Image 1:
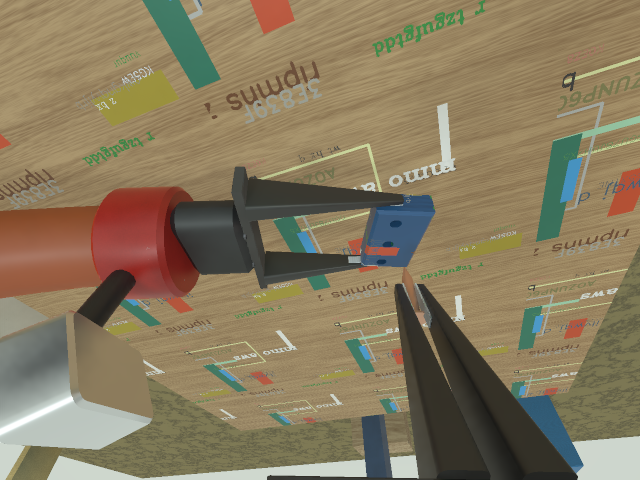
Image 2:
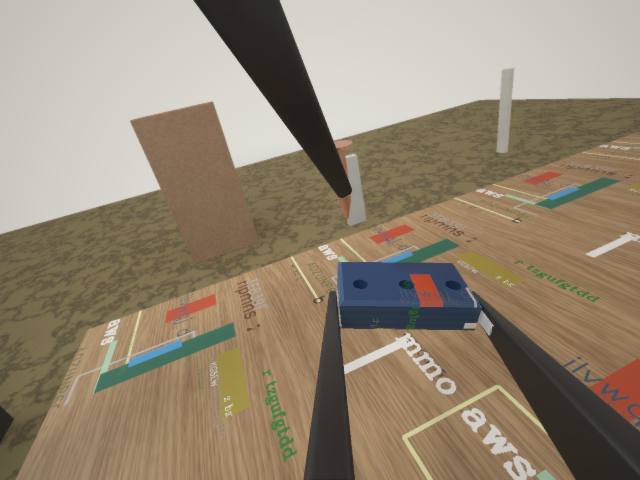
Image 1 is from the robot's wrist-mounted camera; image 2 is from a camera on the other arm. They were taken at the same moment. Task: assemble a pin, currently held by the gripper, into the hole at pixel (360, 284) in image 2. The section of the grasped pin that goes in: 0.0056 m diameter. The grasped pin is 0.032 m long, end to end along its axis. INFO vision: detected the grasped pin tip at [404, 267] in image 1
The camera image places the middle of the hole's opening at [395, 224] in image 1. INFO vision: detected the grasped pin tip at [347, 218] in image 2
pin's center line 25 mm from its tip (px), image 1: [413, 306]
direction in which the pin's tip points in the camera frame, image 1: [0.02, -0.70, 0.71]
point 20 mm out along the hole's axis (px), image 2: [362, 249]
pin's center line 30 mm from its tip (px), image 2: [337, 149]
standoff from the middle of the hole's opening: 36.4 mm
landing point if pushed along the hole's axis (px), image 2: [344, 286]
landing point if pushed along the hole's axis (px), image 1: [396, 215]
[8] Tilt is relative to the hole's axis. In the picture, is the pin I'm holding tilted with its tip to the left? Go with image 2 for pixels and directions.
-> No
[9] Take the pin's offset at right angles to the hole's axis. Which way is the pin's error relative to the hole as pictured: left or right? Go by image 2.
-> Left
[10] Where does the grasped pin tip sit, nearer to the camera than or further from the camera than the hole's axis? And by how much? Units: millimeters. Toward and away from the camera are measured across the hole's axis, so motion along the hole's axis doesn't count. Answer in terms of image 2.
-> nearer, 2.7 mm
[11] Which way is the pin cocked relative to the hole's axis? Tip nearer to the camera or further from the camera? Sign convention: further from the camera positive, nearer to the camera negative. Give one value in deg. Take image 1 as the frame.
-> 9
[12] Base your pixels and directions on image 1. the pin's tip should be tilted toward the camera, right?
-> yes
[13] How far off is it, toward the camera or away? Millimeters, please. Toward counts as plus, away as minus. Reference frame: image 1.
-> +8.2 mm
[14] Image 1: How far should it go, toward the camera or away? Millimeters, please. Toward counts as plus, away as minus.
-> -8.2 mm
